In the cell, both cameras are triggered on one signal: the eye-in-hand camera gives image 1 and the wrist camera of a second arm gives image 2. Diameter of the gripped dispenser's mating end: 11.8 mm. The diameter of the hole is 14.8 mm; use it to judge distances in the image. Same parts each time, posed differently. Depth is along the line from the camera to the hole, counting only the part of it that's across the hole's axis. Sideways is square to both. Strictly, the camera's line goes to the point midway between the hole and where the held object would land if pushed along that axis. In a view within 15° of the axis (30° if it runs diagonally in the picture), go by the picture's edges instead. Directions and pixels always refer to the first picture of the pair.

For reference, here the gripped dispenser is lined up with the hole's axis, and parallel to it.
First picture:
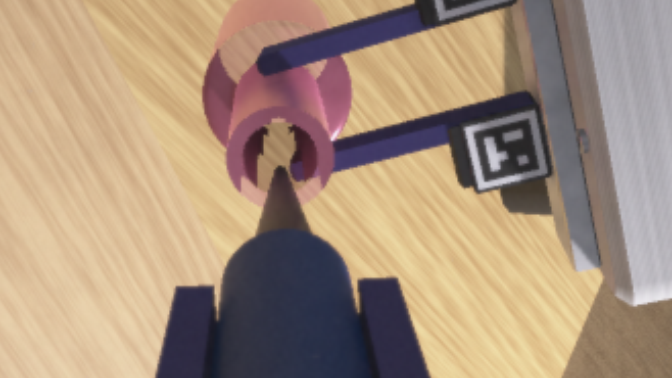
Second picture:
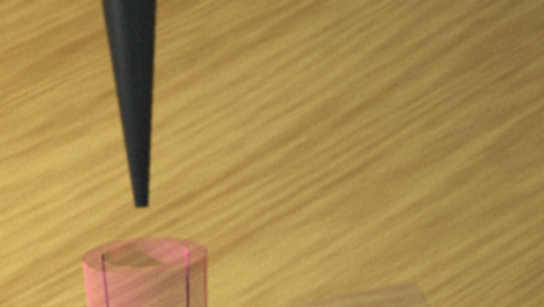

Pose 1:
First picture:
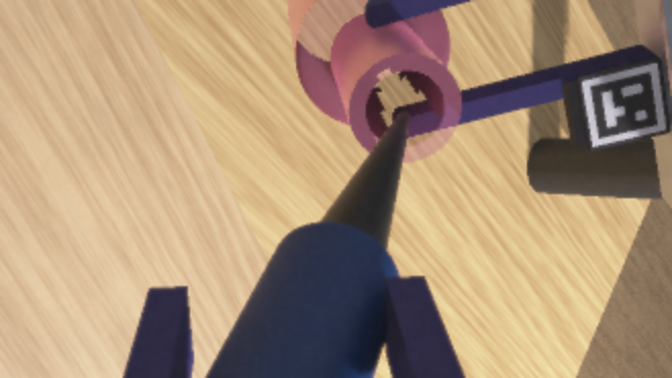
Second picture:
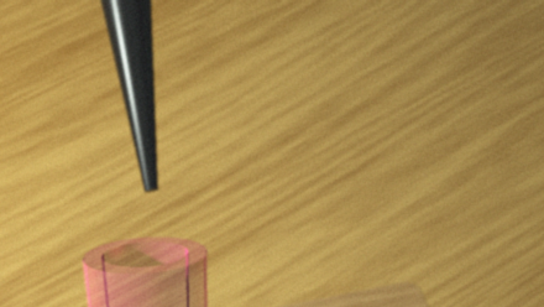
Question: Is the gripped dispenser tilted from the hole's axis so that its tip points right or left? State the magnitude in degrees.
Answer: right, 21°
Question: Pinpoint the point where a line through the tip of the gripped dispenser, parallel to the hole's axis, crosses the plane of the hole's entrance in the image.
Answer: (396, 102)
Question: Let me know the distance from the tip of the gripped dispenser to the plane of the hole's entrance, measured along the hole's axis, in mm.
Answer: 10.0 mm

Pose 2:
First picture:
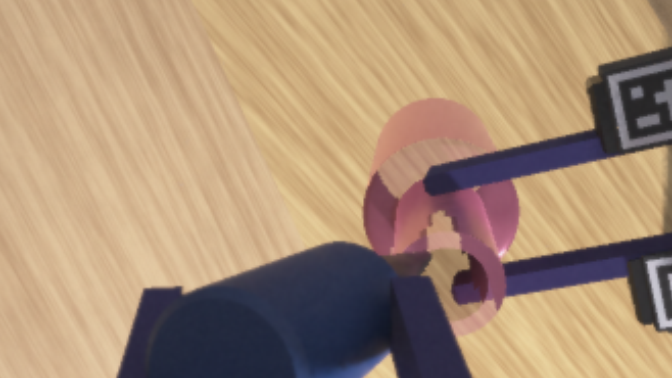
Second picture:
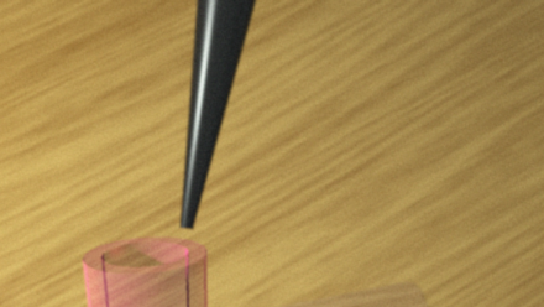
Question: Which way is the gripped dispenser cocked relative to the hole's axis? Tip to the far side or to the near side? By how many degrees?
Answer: far side, 11°
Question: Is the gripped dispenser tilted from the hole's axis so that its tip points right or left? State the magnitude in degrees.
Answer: right, 12°
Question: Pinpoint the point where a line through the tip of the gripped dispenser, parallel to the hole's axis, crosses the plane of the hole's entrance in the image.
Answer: (425, 251)
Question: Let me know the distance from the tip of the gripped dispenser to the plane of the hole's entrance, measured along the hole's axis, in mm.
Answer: 3.2 mm
